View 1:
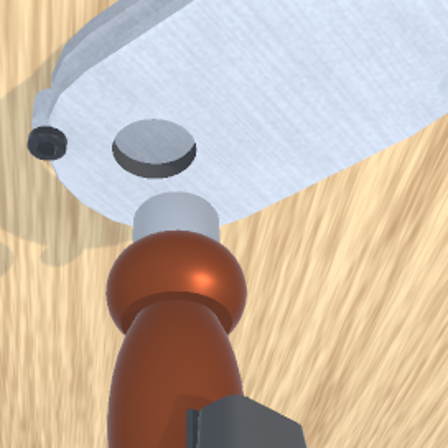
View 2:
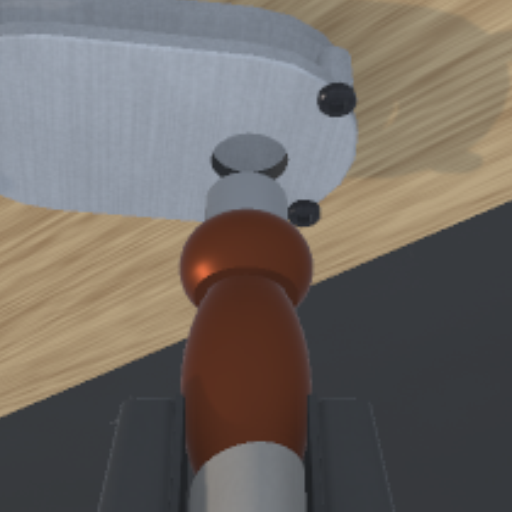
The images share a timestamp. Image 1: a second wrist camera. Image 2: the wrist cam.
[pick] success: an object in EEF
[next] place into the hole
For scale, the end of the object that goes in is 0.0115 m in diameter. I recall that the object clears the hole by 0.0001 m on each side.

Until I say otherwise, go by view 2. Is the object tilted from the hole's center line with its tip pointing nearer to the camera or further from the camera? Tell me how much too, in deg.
0 degrees
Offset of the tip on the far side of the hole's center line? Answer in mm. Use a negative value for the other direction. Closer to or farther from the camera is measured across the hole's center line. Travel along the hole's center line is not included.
-3.8
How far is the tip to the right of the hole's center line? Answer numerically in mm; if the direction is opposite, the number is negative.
-0.5
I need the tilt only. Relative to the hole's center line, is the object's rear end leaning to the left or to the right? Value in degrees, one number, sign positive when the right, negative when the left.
0
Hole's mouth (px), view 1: (154, 149)
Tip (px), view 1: (176, 218)
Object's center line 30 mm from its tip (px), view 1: (176, 418)
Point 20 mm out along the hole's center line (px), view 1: (151, 263)
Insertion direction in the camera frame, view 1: [0.00, -0.80, 0.60]
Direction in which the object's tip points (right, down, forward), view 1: [0.00, -0.80, 0.60]
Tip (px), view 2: (246, 198)
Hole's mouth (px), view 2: (249, 160)
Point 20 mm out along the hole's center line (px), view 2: (249, 267)
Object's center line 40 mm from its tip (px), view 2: (246, 465)
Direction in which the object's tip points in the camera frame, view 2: [0.00, -0.80, 0.60]
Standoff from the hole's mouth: 10.6 mm
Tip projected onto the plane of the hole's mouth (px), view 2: (246, 143)
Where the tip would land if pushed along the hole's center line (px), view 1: (176, 161)
